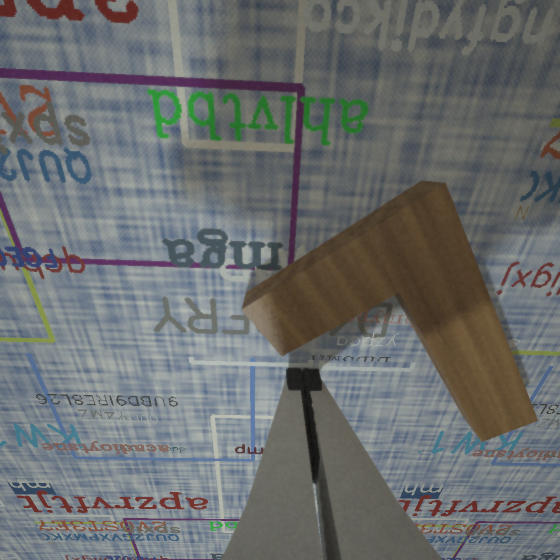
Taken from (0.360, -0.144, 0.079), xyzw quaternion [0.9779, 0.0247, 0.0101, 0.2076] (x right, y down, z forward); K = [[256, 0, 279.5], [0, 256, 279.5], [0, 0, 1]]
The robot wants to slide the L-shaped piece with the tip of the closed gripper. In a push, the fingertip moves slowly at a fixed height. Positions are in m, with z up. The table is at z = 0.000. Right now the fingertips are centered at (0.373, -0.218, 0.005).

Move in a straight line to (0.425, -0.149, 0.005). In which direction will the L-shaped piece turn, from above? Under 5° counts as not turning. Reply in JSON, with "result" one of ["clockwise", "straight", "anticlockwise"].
{"result": "clockwise"}
